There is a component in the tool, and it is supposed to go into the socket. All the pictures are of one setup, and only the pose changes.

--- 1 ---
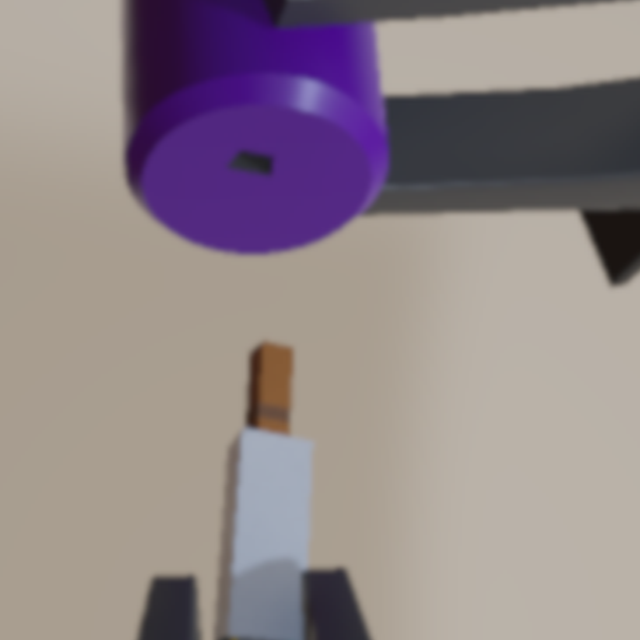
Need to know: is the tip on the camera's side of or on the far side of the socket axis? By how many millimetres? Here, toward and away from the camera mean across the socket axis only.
camera's side, 1.6 mm
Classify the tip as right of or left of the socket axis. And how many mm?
right, 1.4 mm
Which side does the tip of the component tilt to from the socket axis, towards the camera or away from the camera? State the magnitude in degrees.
towards, 1 deg

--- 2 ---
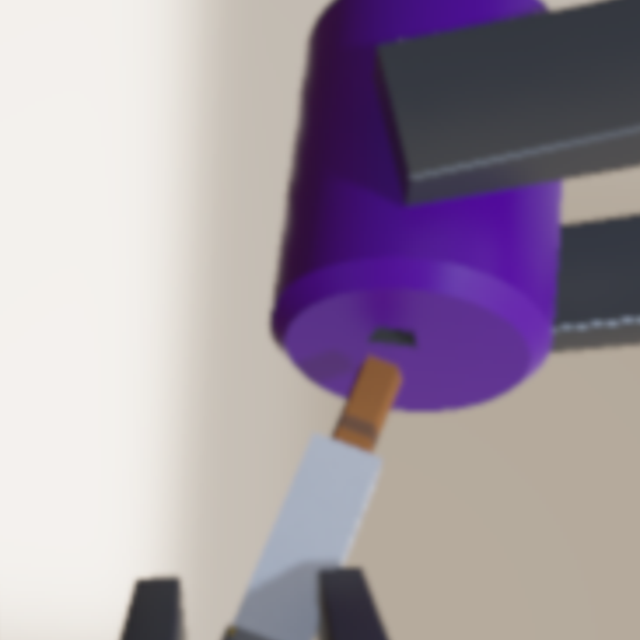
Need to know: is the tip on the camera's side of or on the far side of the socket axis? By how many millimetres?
far side, 1.4 mm
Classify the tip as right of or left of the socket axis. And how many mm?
left, 1.0 mm
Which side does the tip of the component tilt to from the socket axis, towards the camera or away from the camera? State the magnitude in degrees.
towards, 1 deg

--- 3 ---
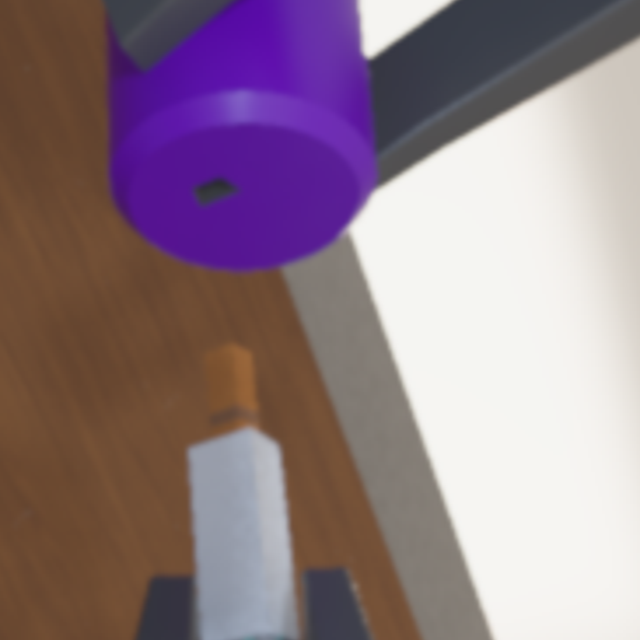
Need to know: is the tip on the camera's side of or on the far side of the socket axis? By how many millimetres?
camera's side, 2.3 mm
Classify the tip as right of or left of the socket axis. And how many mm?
right, 0.5 mm
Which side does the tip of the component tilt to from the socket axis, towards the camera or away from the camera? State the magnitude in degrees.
0 deg

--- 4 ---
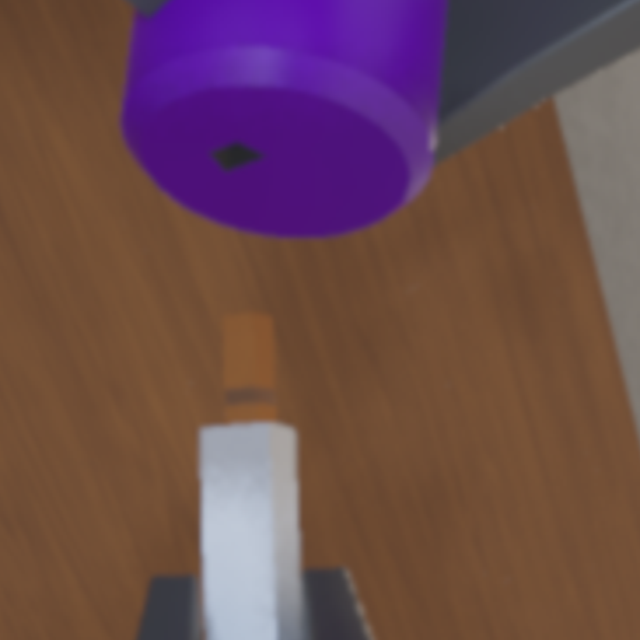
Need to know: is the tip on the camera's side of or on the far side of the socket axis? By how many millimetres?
far side, 3.3 mm
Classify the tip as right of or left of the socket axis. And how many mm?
right, 3.2 mm
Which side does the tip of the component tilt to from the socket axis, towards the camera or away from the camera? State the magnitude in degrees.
towards, 10 deg

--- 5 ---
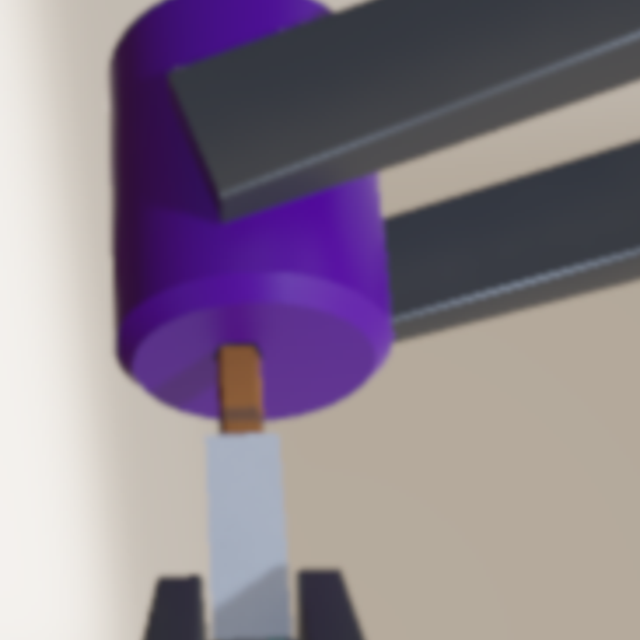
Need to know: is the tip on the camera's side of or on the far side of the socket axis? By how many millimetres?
0.0 mm
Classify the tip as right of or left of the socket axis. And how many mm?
0.0 mm
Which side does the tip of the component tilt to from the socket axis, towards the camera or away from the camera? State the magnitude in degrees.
0 deg

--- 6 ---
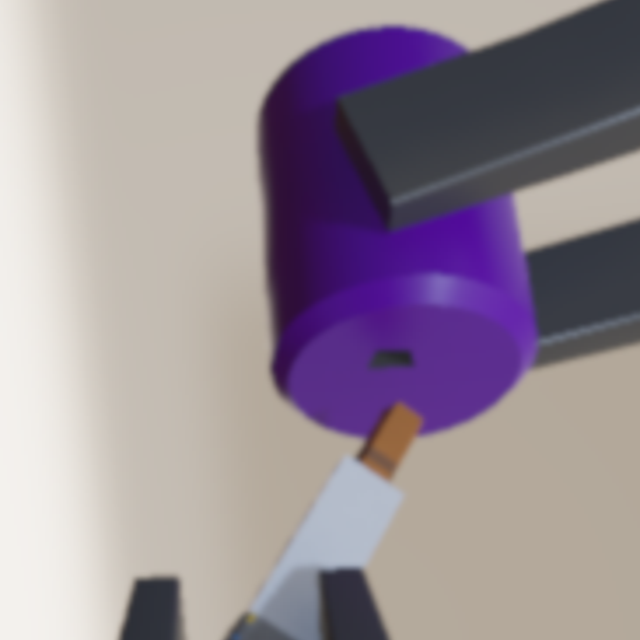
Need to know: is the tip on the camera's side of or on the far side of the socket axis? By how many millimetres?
far side, 3.5 mm
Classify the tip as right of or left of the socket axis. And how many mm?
right, 1.1 mm
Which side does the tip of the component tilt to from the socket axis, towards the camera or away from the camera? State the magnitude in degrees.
away, 13 deg
